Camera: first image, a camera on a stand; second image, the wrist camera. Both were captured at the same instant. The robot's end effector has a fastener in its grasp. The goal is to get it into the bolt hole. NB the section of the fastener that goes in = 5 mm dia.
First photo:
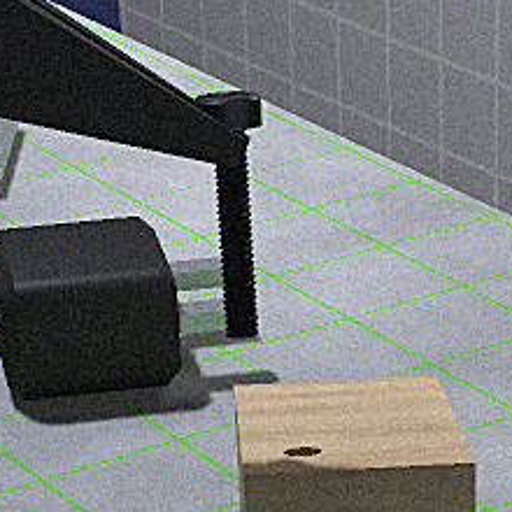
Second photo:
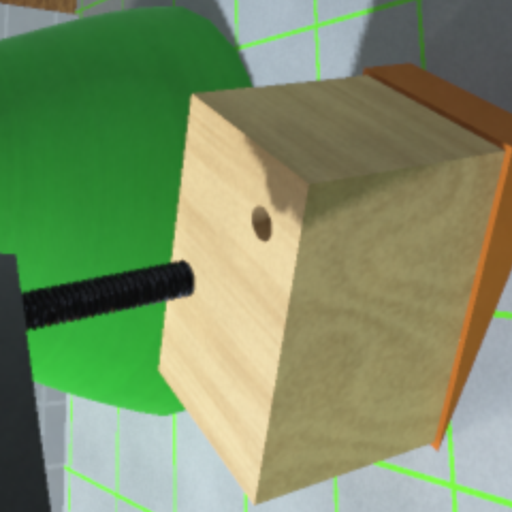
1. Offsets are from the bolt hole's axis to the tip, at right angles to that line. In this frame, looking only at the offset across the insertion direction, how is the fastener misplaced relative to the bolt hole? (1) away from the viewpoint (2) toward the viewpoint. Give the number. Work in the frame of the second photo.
2

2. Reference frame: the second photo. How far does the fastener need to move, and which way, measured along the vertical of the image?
5.4 mm toward the top

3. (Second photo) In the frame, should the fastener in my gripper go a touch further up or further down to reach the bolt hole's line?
up

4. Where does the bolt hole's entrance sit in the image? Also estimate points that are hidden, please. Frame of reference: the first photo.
(302, 451)

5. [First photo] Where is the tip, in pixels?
(242, 335)

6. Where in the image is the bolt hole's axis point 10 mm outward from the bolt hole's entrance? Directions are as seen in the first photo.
(299, 384)

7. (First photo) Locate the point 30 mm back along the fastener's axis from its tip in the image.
(228, 122)

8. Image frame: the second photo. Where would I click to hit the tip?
(187, 277)

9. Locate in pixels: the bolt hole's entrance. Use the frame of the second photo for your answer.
(261, 223)

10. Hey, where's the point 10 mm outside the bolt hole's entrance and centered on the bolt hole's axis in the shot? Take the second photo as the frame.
(205, 234)

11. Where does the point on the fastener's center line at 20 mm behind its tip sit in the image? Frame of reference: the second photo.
(50, 306)

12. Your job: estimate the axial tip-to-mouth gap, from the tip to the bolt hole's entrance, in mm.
17.4 mm

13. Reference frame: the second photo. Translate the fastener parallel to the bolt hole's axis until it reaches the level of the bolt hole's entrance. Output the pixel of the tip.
(292, 255)

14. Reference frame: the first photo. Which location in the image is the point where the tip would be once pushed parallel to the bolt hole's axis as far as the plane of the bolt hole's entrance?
(248, 453)
